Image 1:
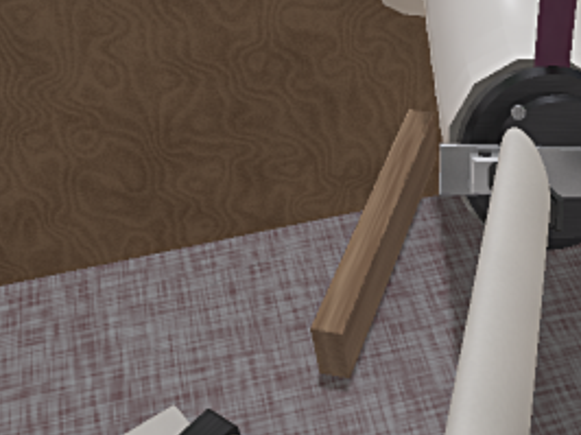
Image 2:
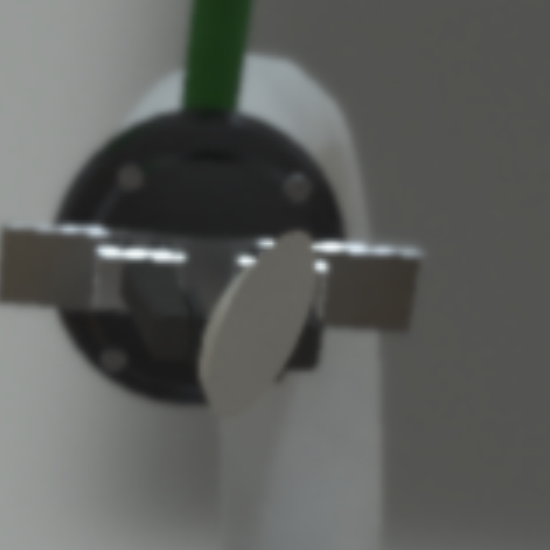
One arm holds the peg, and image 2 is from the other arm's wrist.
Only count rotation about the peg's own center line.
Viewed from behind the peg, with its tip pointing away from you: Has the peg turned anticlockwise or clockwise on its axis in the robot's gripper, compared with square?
Anticlockwise
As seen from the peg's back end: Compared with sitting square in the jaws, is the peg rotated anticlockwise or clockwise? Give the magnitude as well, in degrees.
Anticlockwise, 18 degrees
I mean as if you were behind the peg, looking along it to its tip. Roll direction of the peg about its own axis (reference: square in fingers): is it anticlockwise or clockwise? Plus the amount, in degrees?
Anticlockwise, 18 degrees
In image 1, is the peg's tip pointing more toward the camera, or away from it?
Away
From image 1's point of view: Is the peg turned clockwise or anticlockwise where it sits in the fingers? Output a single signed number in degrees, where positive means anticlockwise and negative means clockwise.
18
